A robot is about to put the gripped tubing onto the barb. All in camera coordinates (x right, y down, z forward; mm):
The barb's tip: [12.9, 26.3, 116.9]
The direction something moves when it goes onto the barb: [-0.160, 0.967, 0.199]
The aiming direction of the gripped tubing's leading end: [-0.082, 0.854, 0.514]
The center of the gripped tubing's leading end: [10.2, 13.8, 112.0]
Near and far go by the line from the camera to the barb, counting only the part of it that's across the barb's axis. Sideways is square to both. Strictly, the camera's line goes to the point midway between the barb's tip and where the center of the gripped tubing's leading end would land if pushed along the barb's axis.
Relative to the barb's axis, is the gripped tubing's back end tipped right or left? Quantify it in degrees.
Left, 1 degree

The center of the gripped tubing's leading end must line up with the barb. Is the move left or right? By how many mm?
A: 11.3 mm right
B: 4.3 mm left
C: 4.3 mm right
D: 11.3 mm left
C

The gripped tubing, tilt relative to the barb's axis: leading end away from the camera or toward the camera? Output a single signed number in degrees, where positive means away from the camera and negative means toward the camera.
20

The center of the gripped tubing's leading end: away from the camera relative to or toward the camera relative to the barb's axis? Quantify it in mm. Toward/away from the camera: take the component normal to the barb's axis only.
Toward, 3.1 mm
